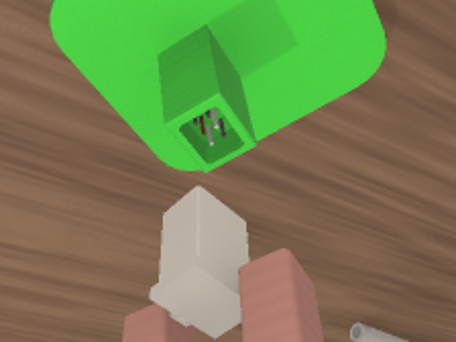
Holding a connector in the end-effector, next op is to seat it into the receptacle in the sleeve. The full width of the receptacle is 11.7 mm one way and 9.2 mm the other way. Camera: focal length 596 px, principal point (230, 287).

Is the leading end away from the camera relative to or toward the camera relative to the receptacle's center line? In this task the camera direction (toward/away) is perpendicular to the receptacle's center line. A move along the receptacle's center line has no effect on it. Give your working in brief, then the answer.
Leading end at (205, 218), receptacle at (212, 136)
Gap along the axis ≈ 30.3 mm
Pushed straight in, it lands at (189, 105)
Its miss has a component of 34.2 px toward the camera
Scale that way ≈ 4.27 px/mm
Offset = 34.2 / 4.27 = 8.0 mm
Final answer: Toward
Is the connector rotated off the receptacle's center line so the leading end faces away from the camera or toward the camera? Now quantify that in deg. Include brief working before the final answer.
If it were straight, the connector would be seen about 45° from end-on
It's seen about 40° from end-on
Its rear end leans 45 - 40 = 5° toward the camera, so its leading end points away from the camera
Final answer: 5 degrees away
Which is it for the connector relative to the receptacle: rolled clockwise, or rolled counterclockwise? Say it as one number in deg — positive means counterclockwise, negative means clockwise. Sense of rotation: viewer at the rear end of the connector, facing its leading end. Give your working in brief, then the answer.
Across its leading end, its midline runs from (179, 199) to (229, 236)
Matched to the receptacle, that would run from (185, 194) to (222, 240)
So it's rolled about 14° counterclockwise
Final answer: +14
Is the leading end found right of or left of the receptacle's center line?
Left
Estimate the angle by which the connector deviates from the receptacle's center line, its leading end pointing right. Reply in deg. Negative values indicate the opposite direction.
+5
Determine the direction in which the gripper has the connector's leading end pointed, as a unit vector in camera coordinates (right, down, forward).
[-0.03, -0.72, 0.69]
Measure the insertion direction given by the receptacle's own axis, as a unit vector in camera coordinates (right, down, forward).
[-0.13, -0.78, 0.61]
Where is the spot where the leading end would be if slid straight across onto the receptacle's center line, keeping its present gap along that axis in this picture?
(231, 248)
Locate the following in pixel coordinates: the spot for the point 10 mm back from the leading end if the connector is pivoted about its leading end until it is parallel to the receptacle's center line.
(211, 265)
